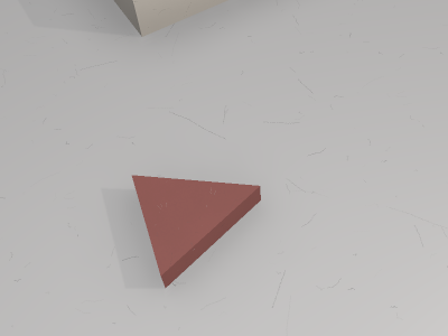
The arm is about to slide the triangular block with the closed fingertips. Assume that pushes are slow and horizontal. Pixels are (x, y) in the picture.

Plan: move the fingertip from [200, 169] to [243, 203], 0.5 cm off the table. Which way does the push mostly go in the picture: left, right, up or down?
right

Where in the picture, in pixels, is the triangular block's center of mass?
[186, 217]

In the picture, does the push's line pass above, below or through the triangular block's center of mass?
Above it

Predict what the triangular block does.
It slides, and turns clockwise by about 20° (seen from above).
